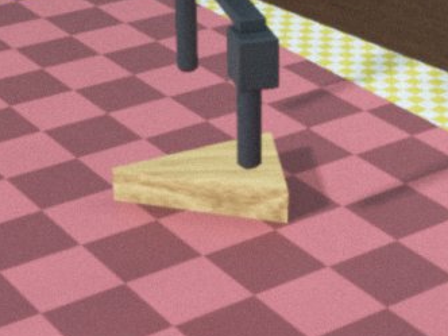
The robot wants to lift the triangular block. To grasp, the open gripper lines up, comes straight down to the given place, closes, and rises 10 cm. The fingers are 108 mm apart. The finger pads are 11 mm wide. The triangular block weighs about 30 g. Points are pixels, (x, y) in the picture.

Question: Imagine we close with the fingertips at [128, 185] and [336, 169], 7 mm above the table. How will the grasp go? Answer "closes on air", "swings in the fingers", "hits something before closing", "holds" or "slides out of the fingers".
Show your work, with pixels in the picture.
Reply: Way in: a finger hits the triangular block at [112, 169].
Answer: hits something before closing
